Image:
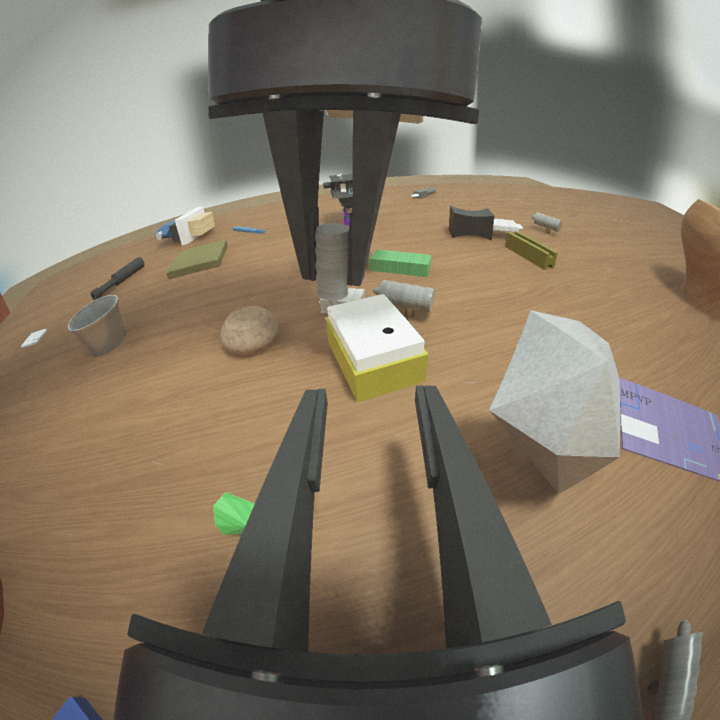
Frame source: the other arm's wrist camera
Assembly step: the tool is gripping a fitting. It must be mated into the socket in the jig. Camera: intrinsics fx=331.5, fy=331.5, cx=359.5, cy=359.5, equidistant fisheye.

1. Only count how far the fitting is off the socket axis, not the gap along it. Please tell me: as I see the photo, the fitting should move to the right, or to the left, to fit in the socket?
To the right

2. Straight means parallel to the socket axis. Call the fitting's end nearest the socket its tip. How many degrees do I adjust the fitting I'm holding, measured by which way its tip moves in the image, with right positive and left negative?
5.9°

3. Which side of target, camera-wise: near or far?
Far.
